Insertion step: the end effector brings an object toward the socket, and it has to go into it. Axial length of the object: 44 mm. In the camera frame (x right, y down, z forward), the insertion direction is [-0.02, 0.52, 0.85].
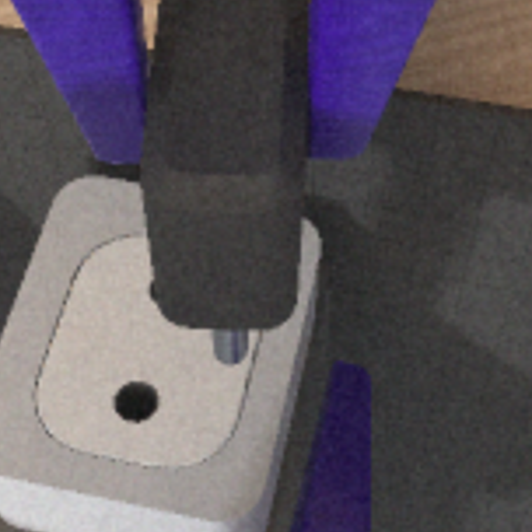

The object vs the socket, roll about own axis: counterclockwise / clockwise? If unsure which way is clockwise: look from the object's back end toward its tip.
Counterclockwise
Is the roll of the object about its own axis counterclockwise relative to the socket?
Yes
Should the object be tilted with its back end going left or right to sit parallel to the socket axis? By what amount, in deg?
0°
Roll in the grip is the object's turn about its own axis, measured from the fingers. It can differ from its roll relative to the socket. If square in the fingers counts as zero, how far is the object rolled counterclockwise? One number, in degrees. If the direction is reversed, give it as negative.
-4
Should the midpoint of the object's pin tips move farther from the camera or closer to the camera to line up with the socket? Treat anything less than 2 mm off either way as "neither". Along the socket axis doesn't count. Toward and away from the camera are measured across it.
Farther
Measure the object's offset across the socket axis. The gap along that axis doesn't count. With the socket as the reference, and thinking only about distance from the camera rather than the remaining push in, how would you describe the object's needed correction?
Further from the camera
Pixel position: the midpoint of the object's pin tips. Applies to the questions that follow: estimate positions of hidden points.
(234, 287)
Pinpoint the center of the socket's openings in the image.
(153, 344)
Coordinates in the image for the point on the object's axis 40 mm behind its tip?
(229, 88)
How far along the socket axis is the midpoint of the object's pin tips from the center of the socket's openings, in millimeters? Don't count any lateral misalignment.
21.3 mm
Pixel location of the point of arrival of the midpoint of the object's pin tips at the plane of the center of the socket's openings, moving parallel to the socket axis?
(236, 362)
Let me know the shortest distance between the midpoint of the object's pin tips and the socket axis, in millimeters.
12.5 mm
